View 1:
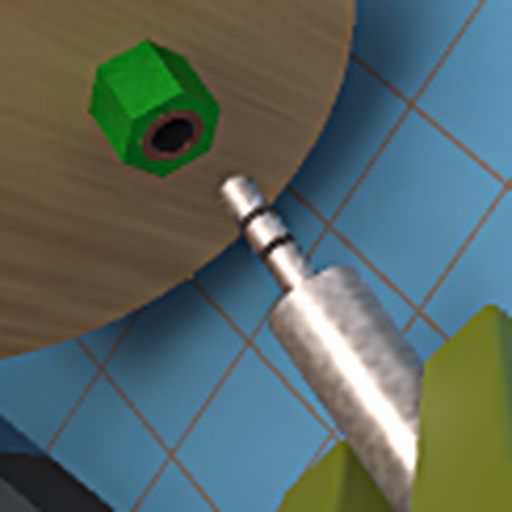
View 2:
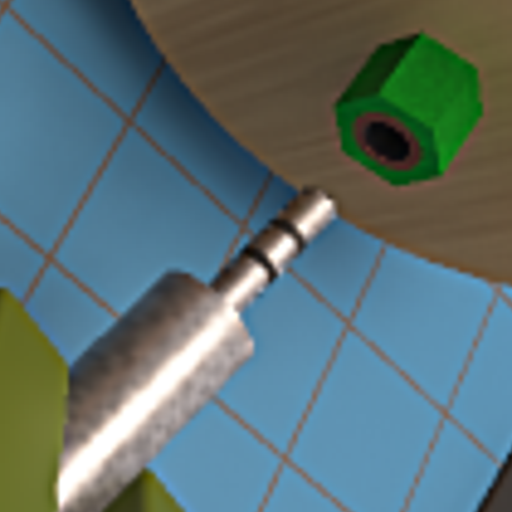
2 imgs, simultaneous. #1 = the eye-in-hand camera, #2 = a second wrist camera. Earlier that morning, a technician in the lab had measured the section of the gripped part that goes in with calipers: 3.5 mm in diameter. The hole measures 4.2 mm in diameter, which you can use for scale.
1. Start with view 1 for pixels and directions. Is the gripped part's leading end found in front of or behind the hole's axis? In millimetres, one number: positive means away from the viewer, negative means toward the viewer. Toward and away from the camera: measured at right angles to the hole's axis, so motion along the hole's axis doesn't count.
3.4

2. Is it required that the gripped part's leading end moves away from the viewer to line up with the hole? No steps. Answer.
no

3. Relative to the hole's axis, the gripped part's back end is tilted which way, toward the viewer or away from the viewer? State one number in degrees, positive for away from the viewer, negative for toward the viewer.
11

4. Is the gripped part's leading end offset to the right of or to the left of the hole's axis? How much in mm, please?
1.9 mm right

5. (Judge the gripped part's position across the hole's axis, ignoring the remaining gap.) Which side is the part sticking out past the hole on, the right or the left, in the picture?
right

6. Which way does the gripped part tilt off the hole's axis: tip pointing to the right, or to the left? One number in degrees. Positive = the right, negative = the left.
-1

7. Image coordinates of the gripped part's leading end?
(231, 183)

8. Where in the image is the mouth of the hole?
(172, 135)

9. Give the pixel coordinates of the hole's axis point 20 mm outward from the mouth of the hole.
(275, 287)

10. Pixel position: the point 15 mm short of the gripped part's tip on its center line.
(319, 308)

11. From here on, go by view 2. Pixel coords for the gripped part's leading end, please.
(322, 199)

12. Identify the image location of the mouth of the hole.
(386, 141)

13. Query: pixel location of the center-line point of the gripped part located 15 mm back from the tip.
(198, 324)

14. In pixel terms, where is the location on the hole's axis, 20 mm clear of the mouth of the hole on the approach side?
(261, 319)

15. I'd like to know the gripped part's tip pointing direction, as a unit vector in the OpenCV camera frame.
[0.67, -0.65, 0.36]

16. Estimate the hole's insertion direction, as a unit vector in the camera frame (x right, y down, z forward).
[0.54, -0.69, 0.48]

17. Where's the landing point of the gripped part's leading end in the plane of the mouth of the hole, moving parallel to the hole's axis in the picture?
(355, 152)

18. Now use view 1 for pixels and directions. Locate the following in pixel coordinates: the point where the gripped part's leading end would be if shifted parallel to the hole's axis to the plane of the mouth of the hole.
(204, 144)

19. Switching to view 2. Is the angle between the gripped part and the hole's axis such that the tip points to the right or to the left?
right

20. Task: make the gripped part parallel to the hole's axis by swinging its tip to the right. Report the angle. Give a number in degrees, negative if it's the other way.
-8
